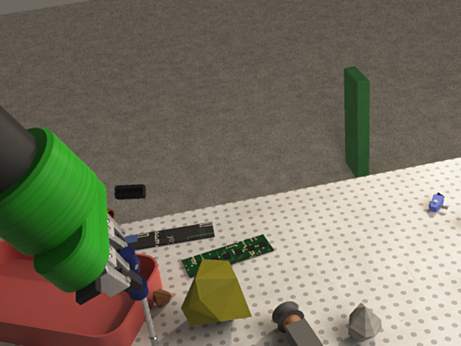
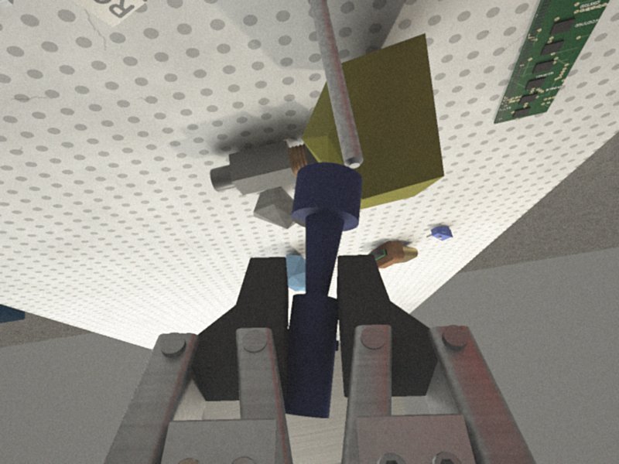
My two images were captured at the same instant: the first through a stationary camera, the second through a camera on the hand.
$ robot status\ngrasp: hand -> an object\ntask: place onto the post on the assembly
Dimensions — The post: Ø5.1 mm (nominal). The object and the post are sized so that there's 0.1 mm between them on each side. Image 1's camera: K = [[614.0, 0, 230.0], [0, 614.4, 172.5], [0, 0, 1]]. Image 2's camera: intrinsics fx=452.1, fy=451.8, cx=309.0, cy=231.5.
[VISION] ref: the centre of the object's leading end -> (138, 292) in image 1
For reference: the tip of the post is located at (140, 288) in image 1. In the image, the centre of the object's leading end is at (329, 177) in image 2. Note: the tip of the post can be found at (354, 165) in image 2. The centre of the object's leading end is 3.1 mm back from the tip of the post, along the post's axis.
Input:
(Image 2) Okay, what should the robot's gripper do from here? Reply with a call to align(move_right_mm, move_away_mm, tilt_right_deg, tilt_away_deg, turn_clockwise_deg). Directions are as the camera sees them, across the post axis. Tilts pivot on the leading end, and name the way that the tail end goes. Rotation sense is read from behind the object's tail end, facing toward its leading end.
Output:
align(6.9, 2.7, 16, 1, 0)
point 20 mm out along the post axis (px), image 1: (136, 270)
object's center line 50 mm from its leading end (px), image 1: (128, 257)
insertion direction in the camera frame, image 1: [0.11, 0.84, 0.53]
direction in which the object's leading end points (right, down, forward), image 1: [0.04, 0.68, 0.73]
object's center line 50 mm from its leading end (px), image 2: (306, 383)
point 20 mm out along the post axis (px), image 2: (370, 237)
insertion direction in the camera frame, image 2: [-0.16, -0.93, 0.34]
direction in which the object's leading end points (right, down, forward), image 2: [0.11, -0.94, 0.32]
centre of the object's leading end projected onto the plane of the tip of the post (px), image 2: (327, 166)
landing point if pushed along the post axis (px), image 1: (139, 294)

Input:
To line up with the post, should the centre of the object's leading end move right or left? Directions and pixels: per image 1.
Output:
right

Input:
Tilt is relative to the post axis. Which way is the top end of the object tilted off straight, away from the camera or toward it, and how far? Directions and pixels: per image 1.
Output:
Toward the camera, 16 degrees

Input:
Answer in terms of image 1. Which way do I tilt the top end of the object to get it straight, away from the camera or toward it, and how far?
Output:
Away from the camera, 16 degrees
